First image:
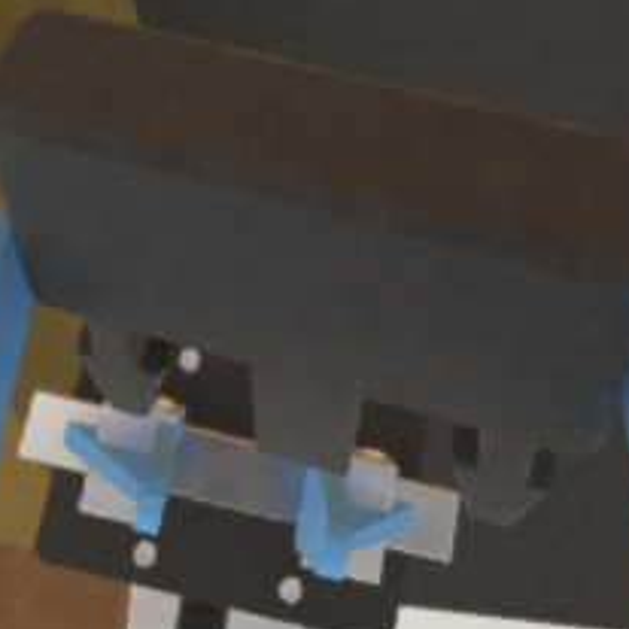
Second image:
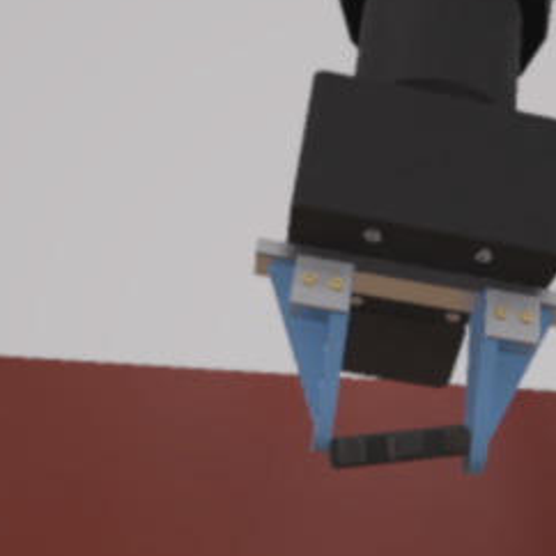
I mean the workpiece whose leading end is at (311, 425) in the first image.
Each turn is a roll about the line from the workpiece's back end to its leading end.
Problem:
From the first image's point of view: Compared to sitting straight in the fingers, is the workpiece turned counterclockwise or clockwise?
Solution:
Clockwise
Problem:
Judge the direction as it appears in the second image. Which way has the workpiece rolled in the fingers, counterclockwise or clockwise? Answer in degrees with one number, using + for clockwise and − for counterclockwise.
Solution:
-15
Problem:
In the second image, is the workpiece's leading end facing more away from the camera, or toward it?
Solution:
Toward
